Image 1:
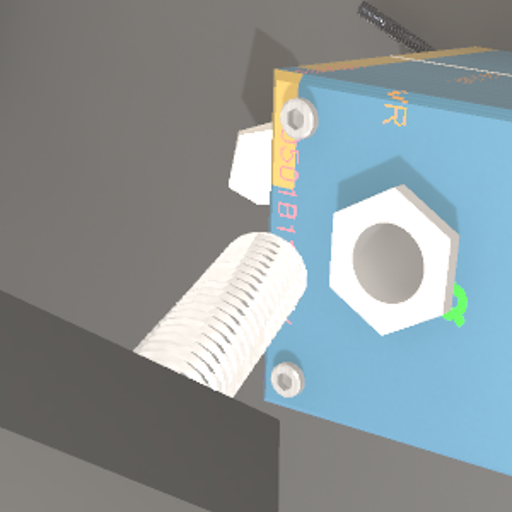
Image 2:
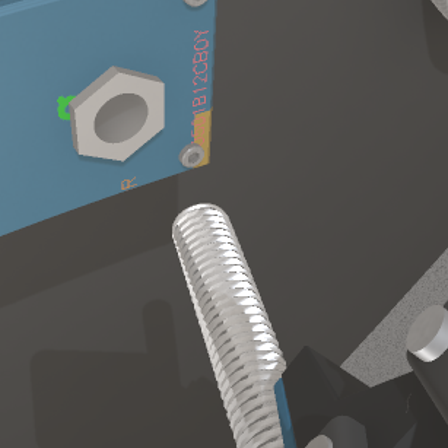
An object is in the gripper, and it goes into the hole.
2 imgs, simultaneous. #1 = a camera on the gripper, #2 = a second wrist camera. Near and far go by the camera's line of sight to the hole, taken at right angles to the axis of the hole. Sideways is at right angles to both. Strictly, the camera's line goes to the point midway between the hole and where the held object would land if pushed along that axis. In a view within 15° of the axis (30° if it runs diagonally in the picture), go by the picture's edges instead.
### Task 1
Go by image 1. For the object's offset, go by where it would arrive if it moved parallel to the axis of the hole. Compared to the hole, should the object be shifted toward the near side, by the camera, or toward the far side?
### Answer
Toward the far side, 1.5 mm.

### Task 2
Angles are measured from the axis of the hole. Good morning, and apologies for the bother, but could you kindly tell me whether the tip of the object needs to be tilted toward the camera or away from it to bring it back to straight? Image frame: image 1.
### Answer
Toward

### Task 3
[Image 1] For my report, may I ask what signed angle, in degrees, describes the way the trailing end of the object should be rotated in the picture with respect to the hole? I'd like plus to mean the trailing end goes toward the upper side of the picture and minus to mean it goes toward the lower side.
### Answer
+14°

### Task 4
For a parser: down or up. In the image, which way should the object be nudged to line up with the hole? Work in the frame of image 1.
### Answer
down

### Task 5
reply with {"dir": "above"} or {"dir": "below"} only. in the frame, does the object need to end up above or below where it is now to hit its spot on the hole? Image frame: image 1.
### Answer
{"dir": "below"}

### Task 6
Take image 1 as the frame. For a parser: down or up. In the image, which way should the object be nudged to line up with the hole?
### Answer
down
